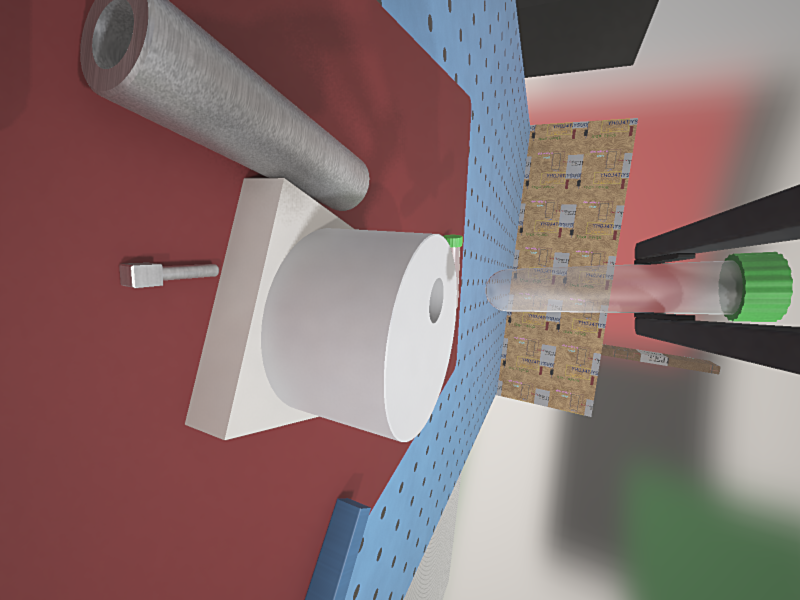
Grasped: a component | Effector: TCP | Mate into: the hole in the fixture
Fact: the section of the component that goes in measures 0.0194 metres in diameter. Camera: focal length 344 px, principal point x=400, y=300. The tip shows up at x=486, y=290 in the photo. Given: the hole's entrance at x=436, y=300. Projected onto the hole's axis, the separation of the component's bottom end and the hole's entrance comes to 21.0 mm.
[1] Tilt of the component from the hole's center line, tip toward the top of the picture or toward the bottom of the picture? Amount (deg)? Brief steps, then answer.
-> Tip at x=486, y=290
50 mm back along its center line: x=609, y=289
If it were straight, that would be at x=607, y=304
The difference has a component of 15.1 px toward the top of the picture
At about 2.43 px/mm, that's 15.1 / 2.43 = 6.2 mm
Its rear end leans asin(6.2 / 50) = 7° that way, so its tip points toward the bottom of the picture
Answer: down, 7°
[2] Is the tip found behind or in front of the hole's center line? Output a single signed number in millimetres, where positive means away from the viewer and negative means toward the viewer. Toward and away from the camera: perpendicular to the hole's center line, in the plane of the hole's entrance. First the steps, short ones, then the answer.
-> Tip at x=486, y=290, hole at x=436, y=300
Gap along the axis ≈ 21.0 mm
Pushed straight in, it lands at x=443, y=285
Its miss has a component of 4.7 px away from the viewer
Scale that way ≈ 0.58 px/mm
Offset = 4.7 / 0.58 = 8.1 mm
Answer: 8.1
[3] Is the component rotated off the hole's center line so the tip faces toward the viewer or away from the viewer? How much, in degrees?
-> away, 4°
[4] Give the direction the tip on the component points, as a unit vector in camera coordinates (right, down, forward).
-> [-0.89, 0.00, 0.45]
